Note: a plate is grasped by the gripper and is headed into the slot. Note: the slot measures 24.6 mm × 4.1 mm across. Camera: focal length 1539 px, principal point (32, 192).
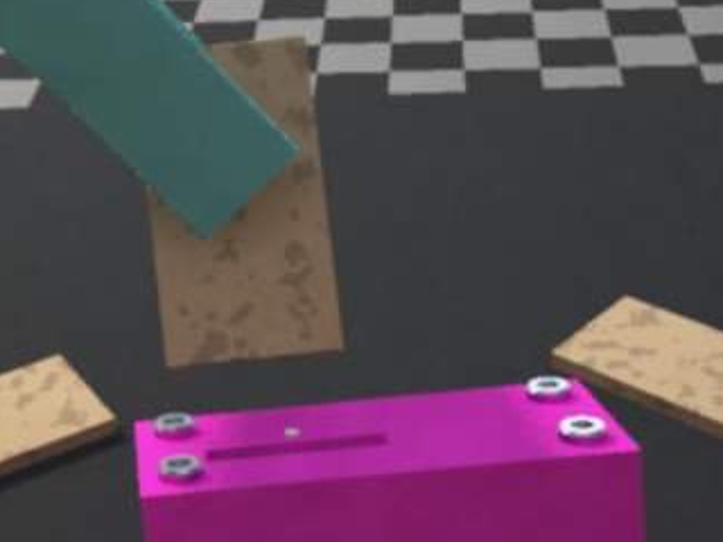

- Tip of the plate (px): (254, 358)
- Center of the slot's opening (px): (296, 447)
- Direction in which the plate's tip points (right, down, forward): [0.10, 0.99, -0.11]
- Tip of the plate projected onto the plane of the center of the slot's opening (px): (262, 449)
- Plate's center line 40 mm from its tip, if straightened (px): (227, 64)
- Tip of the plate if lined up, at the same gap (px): (288, 356)

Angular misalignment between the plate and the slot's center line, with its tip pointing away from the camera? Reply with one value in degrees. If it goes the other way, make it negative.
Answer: -18

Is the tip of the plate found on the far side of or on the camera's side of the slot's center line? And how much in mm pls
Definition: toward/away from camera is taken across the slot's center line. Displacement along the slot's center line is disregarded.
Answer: Far side, 0.1 mm

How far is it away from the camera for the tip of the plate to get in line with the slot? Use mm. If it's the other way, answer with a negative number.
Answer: -0.1

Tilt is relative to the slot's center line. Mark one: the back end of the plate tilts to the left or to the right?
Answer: left
